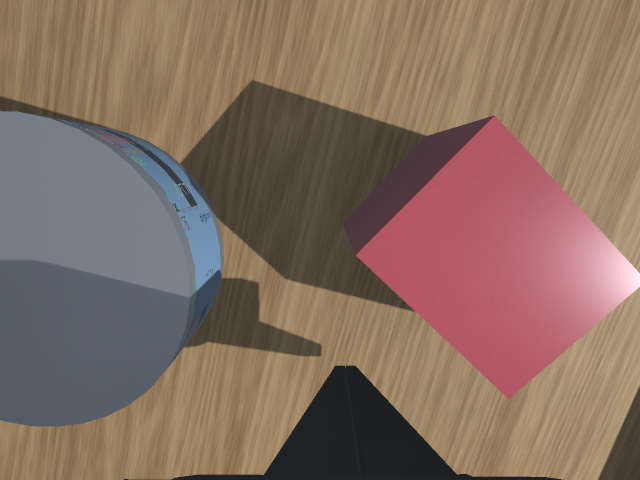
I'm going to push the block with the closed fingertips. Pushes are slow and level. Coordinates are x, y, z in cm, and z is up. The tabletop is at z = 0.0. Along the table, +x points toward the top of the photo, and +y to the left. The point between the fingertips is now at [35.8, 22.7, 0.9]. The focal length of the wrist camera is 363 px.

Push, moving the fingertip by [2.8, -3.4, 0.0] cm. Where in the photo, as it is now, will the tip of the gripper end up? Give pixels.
[446, 295]

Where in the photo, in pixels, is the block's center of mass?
[461, 246]

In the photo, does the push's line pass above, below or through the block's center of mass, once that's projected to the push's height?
Below it

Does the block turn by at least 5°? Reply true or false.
true

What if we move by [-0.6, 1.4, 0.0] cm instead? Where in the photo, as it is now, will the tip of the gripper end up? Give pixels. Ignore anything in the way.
[305, 387]
